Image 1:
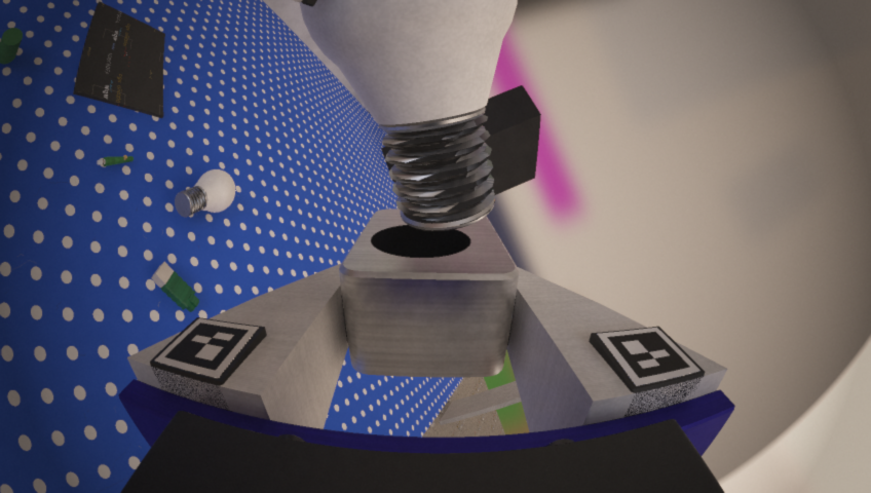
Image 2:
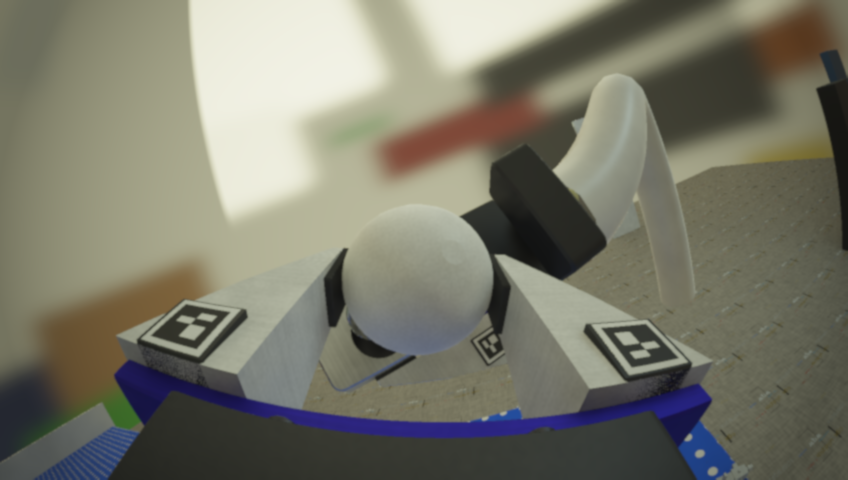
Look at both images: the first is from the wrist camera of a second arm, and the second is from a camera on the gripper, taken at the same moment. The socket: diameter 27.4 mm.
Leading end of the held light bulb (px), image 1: (447, 207)
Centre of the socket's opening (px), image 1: (420, 238)
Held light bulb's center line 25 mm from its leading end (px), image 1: (431, 114)
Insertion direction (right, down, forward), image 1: [-0.03, 0.94, 0.35]
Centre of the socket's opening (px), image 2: (378, 331)
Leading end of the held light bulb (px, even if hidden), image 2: (371, 314)
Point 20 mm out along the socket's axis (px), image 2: (378, 321)
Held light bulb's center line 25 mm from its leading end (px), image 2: (387, 302)
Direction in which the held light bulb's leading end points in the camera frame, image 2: [-0.41, 0.41, 0.82]
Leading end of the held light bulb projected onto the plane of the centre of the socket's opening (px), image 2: (372, 319)
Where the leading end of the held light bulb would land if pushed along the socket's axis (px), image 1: (446, 239)
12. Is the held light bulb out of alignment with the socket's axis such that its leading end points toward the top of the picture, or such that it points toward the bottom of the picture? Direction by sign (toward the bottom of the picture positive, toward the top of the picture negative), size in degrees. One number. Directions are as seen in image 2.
-2
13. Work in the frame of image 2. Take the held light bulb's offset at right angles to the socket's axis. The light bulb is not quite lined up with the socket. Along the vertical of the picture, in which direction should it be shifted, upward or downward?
Downward
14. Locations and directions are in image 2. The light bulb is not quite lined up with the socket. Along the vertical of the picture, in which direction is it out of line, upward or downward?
Upward
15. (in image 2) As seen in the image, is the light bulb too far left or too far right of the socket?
Too far left
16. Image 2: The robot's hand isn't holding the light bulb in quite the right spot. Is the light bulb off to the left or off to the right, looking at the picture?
It's off to the left.
